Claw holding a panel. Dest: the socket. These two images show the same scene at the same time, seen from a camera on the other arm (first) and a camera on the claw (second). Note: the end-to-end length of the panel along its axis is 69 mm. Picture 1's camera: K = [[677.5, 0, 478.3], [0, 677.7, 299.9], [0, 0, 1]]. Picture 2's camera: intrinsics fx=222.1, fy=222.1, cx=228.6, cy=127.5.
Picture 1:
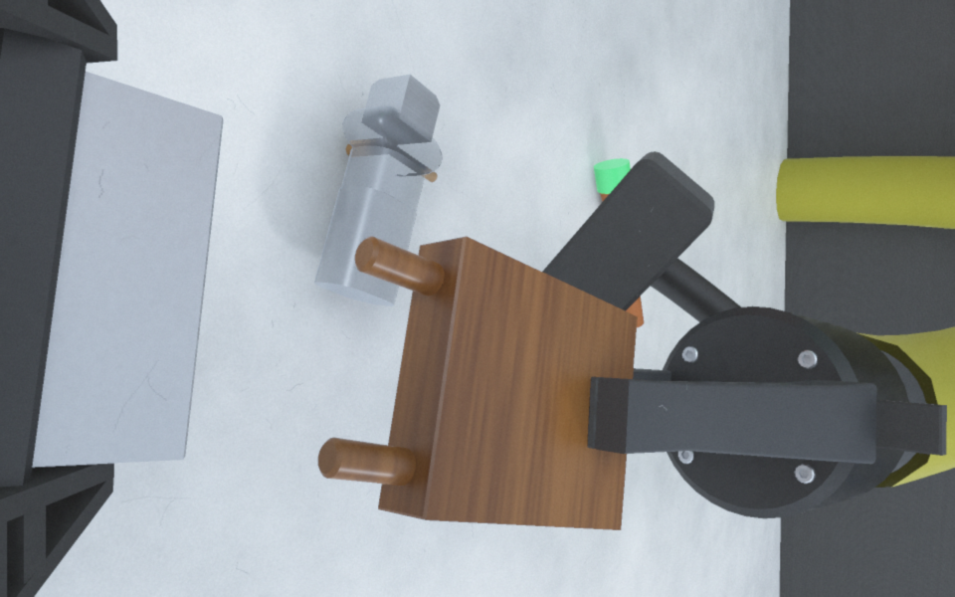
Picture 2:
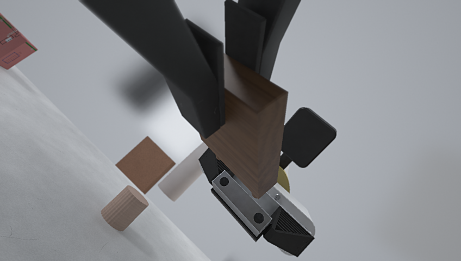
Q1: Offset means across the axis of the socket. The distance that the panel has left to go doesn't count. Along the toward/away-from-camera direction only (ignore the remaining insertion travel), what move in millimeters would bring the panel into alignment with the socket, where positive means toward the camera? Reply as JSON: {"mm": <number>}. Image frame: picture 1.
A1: {"mm": -4}

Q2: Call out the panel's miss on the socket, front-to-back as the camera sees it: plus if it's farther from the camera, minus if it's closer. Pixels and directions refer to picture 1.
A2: -4 mm

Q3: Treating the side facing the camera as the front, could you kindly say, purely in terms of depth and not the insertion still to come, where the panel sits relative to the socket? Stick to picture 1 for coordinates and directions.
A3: In front of it

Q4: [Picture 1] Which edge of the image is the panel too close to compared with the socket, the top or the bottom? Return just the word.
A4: bottom

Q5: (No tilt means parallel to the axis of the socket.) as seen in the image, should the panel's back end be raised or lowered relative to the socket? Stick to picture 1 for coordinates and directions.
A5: it should be raised.
